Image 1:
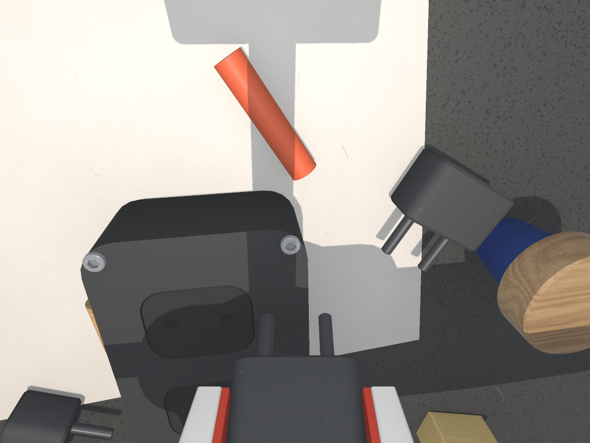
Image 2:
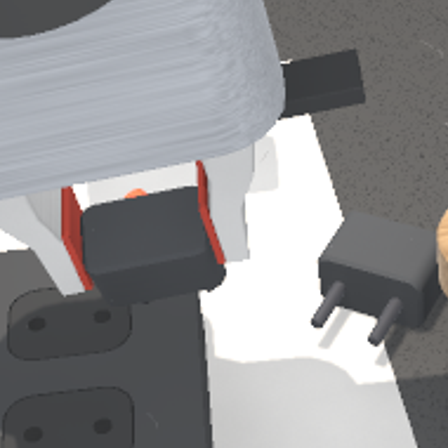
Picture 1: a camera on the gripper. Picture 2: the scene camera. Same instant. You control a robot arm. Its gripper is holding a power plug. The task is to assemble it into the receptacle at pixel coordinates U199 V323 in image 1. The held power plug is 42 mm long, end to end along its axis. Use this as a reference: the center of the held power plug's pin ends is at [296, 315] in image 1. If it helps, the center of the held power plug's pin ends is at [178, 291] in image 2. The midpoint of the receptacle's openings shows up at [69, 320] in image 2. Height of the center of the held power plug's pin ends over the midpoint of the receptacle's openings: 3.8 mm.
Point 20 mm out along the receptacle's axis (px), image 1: [192, 371]
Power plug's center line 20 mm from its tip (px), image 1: [296, 376]
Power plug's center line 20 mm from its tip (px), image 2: [162, 262]
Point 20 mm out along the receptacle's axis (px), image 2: [58, 270]
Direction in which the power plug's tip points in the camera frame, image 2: [0.17, 0.49, 0.86]
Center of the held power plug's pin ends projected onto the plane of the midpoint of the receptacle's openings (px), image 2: [179, 301]
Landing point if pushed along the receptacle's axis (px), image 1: [294, 308]
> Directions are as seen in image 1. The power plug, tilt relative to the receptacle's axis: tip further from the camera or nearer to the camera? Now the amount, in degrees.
Nearer, 20 degrees
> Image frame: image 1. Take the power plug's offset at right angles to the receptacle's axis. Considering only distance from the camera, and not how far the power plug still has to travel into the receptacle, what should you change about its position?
Move it farther from the camera
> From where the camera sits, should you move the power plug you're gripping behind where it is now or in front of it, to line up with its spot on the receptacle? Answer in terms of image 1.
Behind
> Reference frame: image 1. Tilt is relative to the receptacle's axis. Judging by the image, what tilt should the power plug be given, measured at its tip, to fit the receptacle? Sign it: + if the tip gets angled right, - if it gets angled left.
-6°
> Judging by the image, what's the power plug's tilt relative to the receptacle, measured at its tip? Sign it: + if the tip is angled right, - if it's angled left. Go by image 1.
6°
